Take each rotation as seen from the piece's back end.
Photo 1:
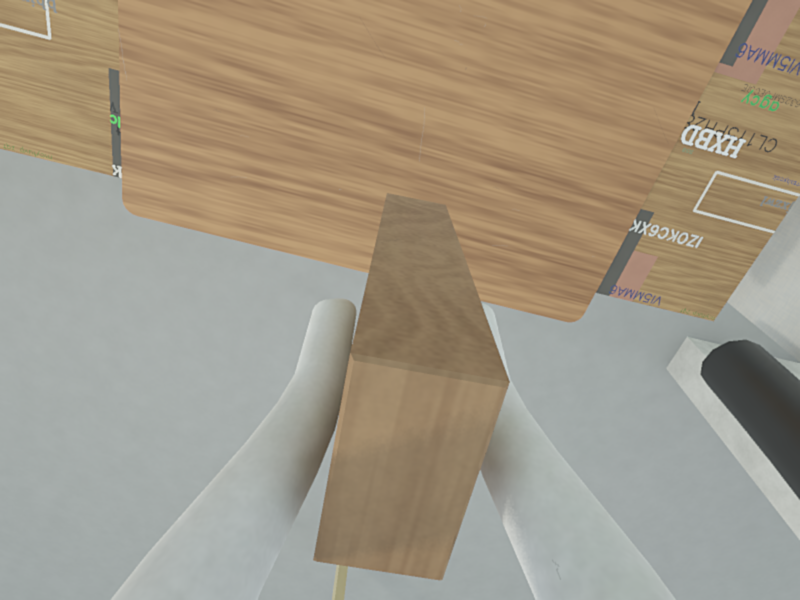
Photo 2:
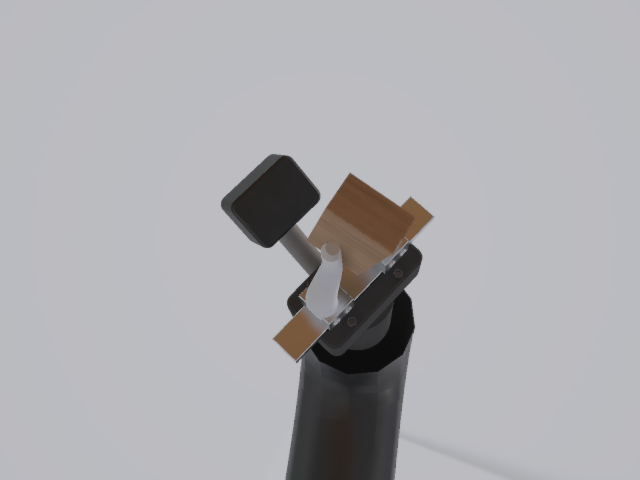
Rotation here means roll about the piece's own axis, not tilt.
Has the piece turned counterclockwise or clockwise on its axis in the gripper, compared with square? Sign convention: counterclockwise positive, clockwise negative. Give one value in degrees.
-10
